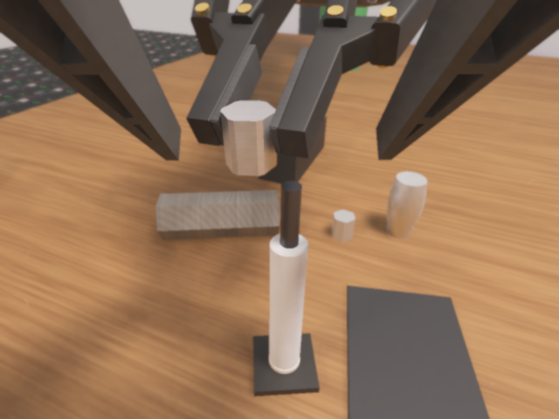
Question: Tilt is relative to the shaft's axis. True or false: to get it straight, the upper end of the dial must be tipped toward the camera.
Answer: False

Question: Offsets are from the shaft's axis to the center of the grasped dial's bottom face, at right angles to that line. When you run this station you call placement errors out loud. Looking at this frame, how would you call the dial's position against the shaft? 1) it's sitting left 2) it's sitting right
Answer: 1

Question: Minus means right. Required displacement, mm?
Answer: -12.1 mm

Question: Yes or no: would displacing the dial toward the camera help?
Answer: No

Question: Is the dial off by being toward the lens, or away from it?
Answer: Toward the lens, 5.8 mm.

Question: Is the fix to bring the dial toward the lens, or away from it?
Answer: Away from the lens, 5.8 mm.
